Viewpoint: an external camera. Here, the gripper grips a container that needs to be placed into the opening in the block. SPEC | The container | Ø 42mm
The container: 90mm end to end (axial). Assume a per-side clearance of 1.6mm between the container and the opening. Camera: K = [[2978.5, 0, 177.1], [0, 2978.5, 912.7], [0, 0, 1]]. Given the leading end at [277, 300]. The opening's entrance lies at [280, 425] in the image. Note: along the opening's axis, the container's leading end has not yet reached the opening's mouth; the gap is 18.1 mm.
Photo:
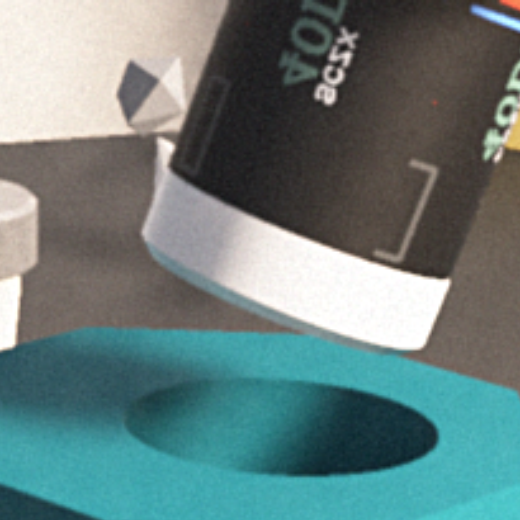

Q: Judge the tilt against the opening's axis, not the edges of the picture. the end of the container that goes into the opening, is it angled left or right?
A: left
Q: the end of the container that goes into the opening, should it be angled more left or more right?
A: right
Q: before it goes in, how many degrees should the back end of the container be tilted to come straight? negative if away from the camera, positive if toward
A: +7°
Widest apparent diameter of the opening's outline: 316 px
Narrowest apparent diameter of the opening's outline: 96 px
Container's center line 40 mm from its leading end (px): [387, 21]
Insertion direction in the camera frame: [-0.05, 0.89, 0.45]
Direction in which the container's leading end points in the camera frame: [-0.36, 0.87, 0.34]
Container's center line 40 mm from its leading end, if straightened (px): [297, 5]
